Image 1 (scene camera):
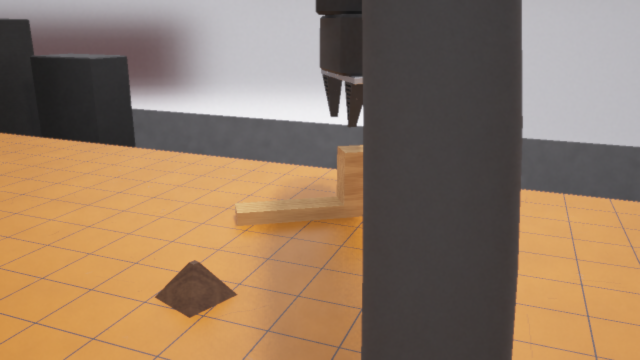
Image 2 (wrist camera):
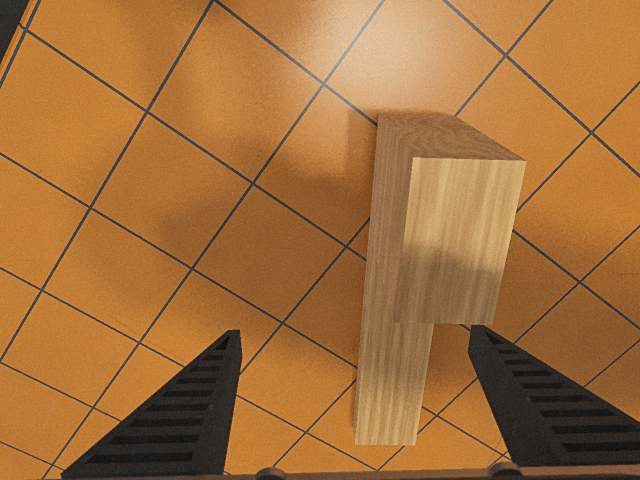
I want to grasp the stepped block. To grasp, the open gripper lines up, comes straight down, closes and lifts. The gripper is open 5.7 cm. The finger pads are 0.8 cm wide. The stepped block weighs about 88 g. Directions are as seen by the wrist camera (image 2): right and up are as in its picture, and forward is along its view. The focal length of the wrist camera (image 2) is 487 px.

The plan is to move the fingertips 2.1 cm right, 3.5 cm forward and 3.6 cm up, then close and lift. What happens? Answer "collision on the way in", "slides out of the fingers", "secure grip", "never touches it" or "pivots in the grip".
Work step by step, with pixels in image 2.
Open fingertips: [324, 208] and [501, 205]
Their height above the table: 4.5 cm
Way in: clear.
The fingers overlap it by 2.3 cm from their tips.
Width at the pads: 3.1 cm
Once gripped, the pads press on it head-on.
Weight: about 88 g
Center of mass: [415, 256], 2.8 cm horizontally from the middle of where it's gripped
The pads can hold that.
Answer: secure grip
